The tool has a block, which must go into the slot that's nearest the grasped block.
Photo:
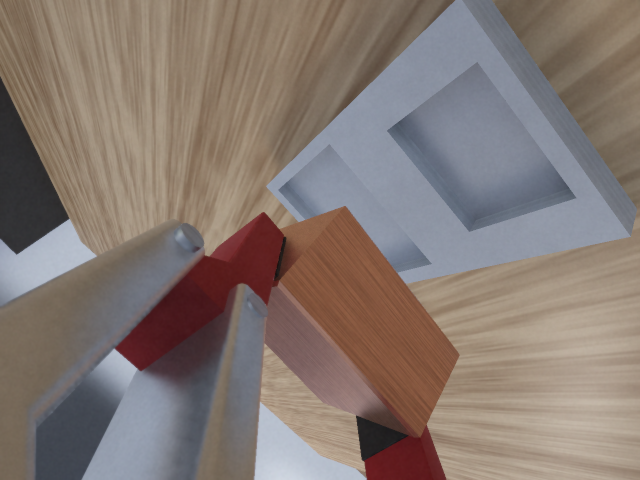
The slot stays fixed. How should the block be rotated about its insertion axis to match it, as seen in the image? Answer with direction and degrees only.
counterclockwise 7 degrees
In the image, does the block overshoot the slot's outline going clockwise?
Yes.
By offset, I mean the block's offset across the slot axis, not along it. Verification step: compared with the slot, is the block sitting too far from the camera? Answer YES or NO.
YES
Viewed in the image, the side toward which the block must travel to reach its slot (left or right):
Right
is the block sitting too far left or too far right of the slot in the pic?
too far left
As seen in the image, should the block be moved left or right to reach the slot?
Right
